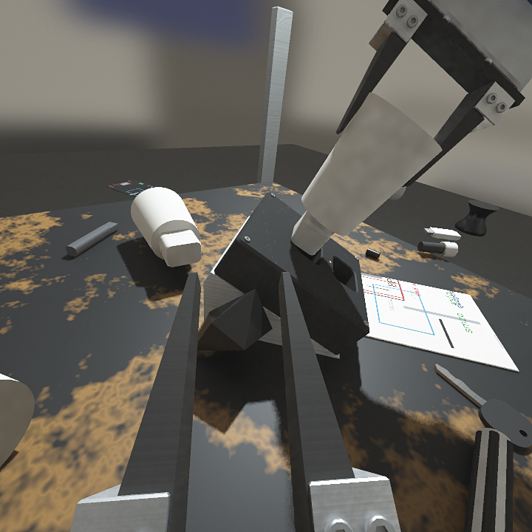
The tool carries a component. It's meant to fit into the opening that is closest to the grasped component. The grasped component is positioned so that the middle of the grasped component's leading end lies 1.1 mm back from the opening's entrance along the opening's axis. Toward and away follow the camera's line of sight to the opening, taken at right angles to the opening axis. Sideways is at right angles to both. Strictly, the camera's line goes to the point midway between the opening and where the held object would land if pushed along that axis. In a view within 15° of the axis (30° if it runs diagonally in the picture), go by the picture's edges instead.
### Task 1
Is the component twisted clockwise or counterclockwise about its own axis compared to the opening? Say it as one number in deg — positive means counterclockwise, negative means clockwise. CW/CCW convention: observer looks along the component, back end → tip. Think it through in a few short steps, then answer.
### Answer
Across its tip, its midline runs from [292, 233] to [313, 248]
Matched to the opening, that would run from [292, 233] to [313, 248]
So it's rolled about 0°
So: 0

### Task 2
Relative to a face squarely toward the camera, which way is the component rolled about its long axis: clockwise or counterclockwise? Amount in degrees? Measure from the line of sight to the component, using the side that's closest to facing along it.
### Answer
Counterclockwise, 13 degrees

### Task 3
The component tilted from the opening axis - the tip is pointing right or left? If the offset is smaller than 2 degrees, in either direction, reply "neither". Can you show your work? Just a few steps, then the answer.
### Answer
Tip at [303, 240]
50 mm back along its center line: [347, 188]
If it were straight, that would be at [348, 190]
The difference has a component of 1.9 px left
At about 1.46 px/mm, that's 1.9 / 1.46 = 1.3 mm
Its back end leans asin(1.3 / 50) = 1° that way, so its tip points right
So: neither

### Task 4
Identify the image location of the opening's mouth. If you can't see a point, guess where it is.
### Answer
[309, 247]

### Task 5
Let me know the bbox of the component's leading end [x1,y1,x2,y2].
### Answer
[290, 225, 314, 257]

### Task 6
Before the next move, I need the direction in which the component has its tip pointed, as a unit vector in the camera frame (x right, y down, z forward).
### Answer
[-0.54, 0.67, 0.51]

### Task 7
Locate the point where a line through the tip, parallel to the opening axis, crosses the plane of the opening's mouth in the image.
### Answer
[302, 241]
